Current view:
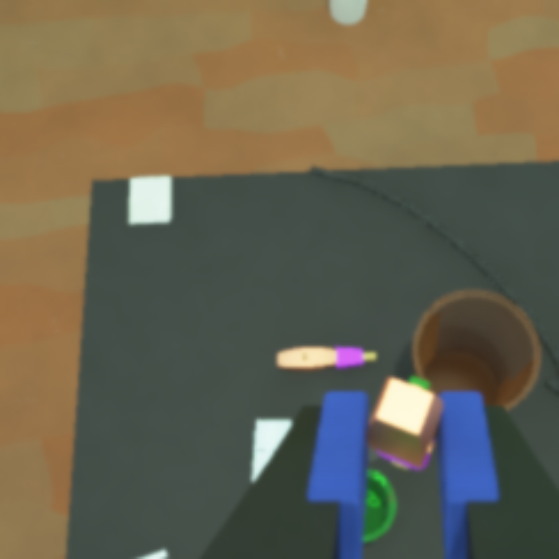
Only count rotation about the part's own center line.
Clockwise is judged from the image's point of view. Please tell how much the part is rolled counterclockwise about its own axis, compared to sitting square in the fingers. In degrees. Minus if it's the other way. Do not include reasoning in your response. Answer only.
-21
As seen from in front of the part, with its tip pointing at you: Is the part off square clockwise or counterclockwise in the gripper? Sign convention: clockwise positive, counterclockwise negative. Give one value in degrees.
-21
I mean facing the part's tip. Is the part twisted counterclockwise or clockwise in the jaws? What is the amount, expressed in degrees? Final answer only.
Counterclockwise, 21 degrees
